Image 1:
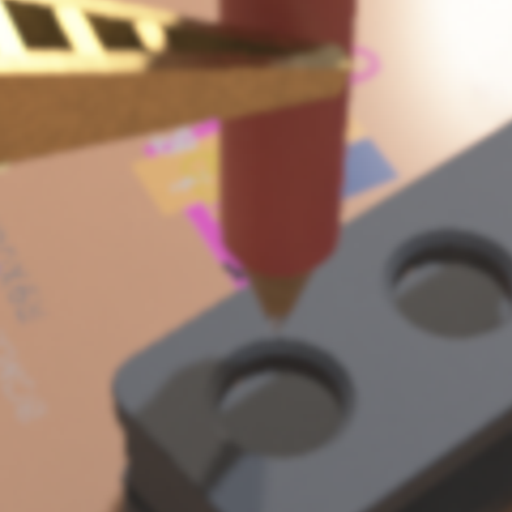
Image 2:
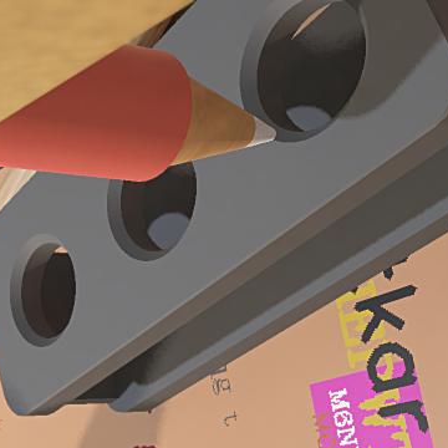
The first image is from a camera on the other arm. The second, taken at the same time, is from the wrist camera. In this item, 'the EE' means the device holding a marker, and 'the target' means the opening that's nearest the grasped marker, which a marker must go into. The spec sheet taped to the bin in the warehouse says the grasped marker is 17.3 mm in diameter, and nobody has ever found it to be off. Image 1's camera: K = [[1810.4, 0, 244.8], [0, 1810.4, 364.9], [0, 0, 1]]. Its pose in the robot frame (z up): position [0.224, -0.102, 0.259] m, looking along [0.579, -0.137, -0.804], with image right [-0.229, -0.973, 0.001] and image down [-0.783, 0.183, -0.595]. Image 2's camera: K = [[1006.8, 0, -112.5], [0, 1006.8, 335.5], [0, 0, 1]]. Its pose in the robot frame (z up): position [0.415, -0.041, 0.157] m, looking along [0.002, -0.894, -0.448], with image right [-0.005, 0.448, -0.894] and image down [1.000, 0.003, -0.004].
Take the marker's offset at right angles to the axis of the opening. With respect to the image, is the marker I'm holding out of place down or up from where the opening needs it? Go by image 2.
down

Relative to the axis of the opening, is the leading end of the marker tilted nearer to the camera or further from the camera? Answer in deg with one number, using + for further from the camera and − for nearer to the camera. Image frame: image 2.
0

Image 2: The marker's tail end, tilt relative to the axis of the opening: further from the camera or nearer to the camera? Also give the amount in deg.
0°
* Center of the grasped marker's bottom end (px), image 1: (276, 328)
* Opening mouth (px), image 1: (280, 398)
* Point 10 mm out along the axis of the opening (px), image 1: (281, 358)
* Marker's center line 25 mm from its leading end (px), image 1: (280, 220)
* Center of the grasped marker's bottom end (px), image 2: (271, 134)
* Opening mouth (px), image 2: (299, 62)
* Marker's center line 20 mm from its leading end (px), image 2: (163, 119)
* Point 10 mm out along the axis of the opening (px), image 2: (248, 53)
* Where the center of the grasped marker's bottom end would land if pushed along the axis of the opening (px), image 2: (288, 136)
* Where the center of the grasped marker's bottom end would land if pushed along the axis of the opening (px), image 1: (276, 342)
